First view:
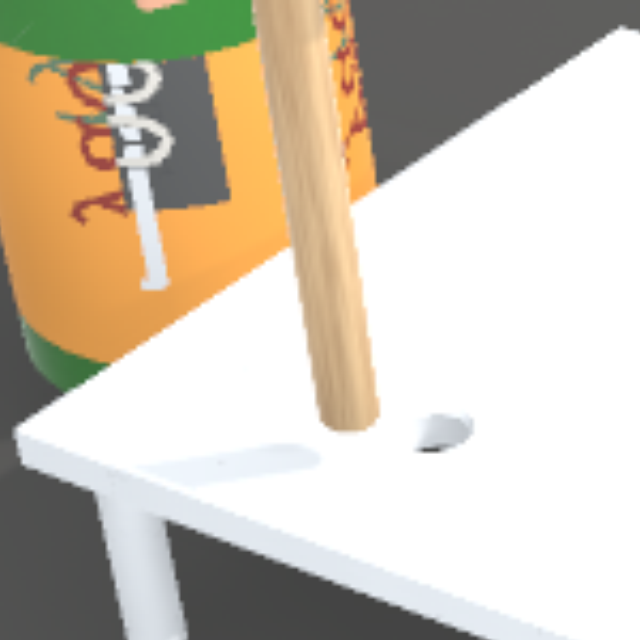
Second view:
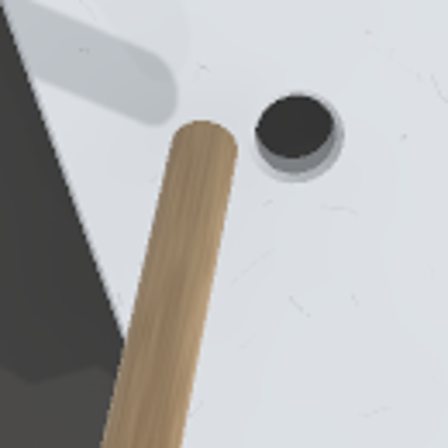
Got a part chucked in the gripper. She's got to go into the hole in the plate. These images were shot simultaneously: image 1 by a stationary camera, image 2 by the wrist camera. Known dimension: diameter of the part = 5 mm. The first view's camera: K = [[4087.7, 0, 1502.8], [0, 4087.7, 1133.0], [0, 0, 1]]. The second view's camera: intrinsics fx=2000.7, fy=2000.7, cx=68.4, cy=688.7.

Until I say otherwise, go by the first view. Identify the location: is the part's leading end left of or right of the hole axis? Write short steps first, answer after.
Tip at (349, 410), hole at (431, 428)
Gap along the axis ≈ 4.3 mm
Pushed straight in, it lands at (356, 454)
Its miss has a component of 78.8 px left
Scale that way ≈ 12.35 px/mm
Offset = 78.8 / 12.35 = 6.4 mm
Final answer: left
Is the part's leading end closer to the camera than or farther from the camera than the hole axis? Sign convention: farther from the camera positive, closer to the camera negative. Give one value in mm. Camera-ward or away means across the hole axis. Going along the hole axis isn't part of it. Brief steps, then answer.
The first view: tip at (349, 410), hole at (431, 428)
The second view: tip at (204, 149), hole at (295, 137)
Let g be the gap along the axis, d the offset away from the first view's camera, and s the offset to the right in the first view
s ≈ -6.4 mm
In the first view it looks 2.1 mm out along the axis: 0.85 g + 0.53 d + 0.01 s = 2.1
In the second view it looks -0.1 mm out along the axis: 0.35 g - 0.75 d + 0.56 s = -0.1
Solving: g = 4.2 mm, d = -2.7 mm
Final answer: -2.7
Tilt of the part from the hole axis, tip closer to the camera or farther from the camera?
farther
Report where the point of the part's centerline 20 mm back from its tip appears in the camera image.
(322, 237)
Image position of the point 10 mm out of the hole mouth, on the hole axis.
(416, 324)
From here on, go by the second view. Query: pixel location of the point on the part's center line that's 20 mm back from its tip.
(167, 323)
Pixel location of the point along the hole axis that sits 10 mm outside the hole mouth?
(301, 187)
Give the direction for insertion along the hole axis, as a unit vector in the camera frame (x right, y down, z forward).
[0.05, -0.58, 0.81]
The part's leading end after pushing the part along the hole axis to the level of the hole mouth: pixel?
(203, 129)
